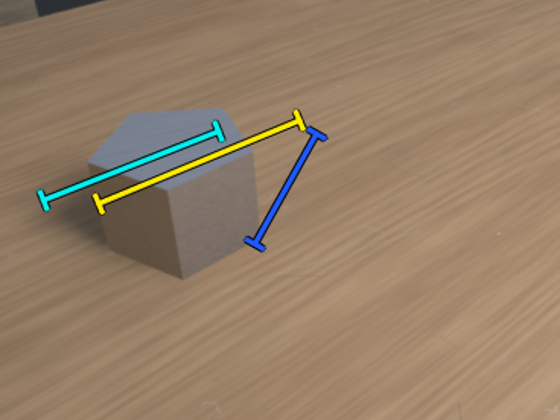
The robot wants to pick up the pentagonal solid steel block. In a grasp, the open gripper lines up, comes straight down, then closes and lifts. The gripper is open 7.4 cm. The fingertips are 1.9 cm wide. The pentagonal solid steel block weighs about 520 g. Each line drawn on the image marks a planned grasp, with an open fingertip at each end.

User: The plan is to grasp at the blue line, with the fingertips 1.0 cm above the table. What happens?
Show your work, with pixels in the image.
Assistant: Open fingertips: (254, 244) and (316, 133)
Way in: clear.
The fingers overlap it by 2.7 cm from their tips.
They only catch its edge, so the first finger pushes it aside.
Answer: A finger catches its edge, and pushes it aside.
